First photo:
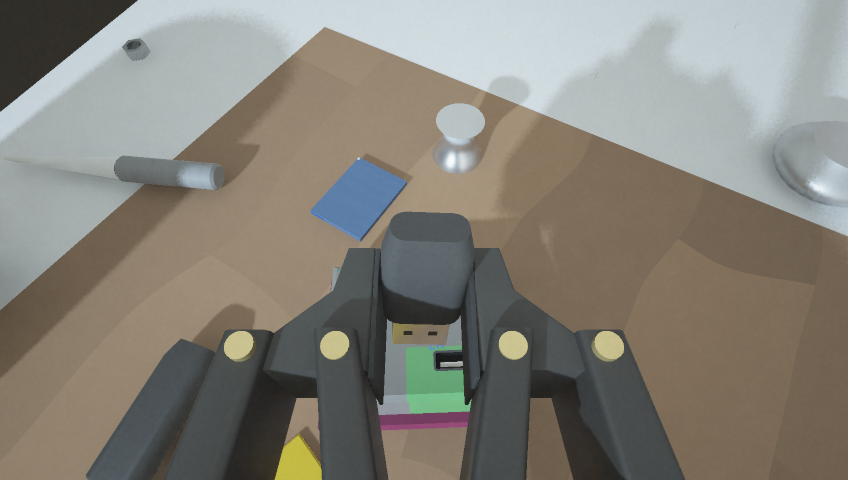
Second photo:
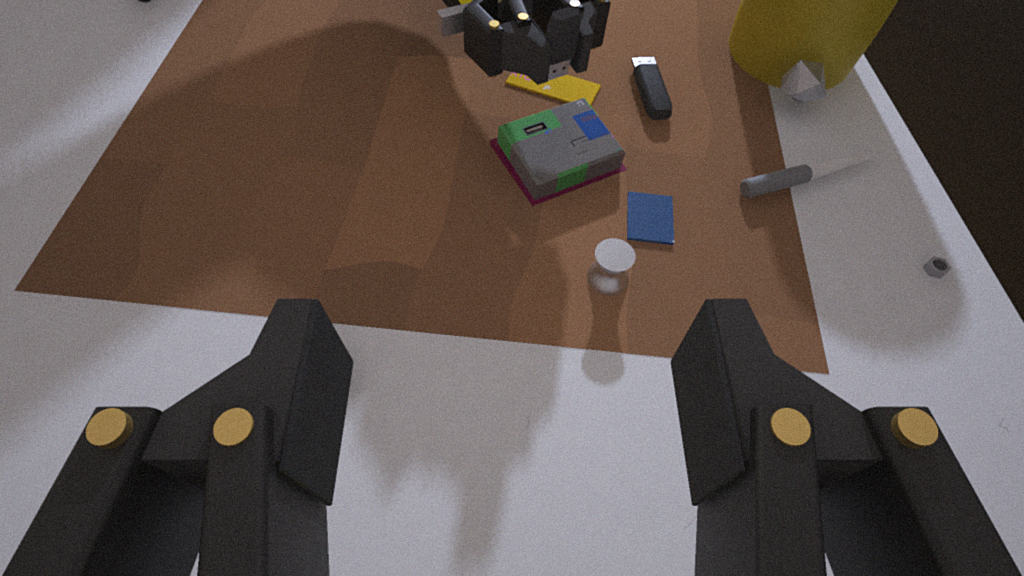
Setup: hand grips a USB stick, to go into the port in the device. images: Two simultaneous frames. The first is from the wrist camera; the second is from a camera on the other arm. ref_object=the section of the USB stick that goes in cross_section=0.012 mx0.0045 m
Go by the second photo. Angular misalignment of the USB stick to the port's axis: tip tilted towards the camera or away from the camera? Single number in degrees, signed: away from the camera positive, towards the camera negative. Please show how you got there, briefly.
Tip at (555, 74)
30 mm back along its center line: (563, 27)
If it were straight, that would be at (565, 24)
The difference has a component of 3.6 px towards the camera
At about 1.43 px/mm, that's 3.6 / 1.43 = 2.5 mm
Its rear end leans asin(2.5 / 30) = 5° that way, so its tip points away from the camera
Final answer: 5
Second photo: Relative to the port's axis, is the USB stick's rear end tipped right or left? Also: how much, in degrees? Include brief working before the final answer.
Tip at (555, 74)
30 mm back along its center line: (563, 27)
If it were straight, that would be at (565, 24)
The difference has a component of 0.9 px left
At about 2.15 px/mm, that's 0.9 / 2.15 = 0.4 mm
Its rear end leans asin(0.4 / 30) = 1° that way, so its tip points right
Final answer: 1 degree left
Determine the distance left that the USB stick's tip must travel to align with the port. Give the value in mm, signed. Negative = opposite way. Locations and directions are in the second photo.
5.9
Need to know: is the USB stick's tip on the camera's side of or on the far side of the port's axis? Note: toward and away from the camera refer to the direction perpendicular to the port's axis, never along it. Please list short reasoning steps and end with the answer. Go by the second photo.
The second photo: tip at (555, 74), port at (535, 128)
The first photo: tip at (419, 335), port at (456, 360)
Let g be the gap along the axis, d the offset away from the second photo's camera, and s the offset to the right in the second photo
s ≈ 5.9 mm
In the second photo it looks 27.7 mm out along the axis: 0.69 g + 0.72 d - 0.01 s = 27.7
In the first photo it looks 3.7 mm out along the axis: 0.34 g - 0.87 d + 0.36 s = 3.7
Solving: g = 29.9 mm, d = 9.9 mm
Final answer: Far side
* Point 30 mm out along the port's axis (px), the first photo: (464, 314)
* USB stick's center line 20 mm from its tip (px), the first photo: (424, 288)
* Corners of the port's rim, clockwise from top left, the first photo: (435, 352), (477, 351), (479, 367), (436, 368)
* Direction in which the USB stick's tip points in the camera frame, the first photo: [-0.06, 0.62, 0.78]
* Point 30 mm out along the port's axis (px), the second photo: (542, 86)
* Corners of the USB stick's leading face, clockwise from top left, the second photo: (543, 75), (564, 68), (568, 74), (547, 81)
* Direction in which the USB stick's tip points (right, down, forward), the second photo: [-0.05, 0.40, 0.92]
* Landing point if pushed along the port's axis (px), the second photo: (548, 117)
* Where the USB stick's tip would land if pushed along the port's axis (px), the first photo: (420, 377)
